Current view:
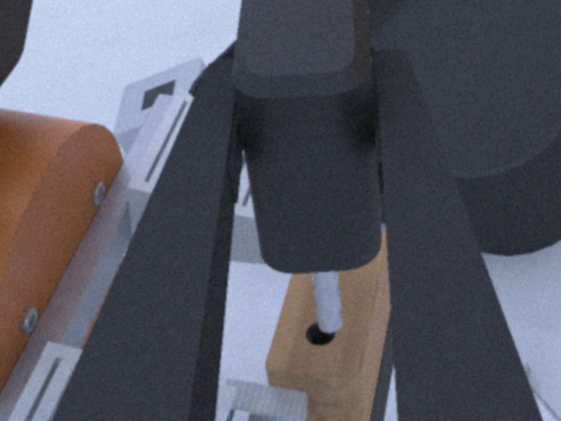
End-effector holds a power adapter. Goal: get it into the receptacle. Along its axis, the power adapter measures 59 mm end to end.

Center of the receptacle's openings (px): (330, 294)
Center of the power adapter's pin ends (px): (330, 283)
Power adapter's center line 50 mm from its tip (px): (306, 65)
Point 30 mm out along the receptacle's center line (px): (318, 180)
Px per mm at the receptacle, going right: 5.2
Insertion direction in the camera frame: [0.03, 0.81, 0.59]
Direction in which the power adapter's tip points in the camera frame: [0.03, 0.81, 0.59]
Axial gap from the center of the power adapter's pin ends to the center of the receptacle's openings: 9.2 mm
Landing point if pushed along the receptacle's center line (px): (334, 316)
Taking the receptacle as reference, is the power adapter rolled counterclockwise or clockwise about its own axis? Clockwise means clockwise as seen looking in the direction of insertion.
Counterclockwise
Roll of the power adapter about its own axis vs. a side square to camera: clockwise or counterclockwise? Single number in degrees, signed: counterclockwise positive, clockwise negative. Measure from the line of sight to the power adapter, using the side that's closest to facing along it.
-5
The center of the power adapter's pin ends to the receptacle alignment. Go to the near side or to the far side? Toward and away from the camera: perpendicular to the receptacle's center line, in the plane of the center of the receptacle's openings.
Far side
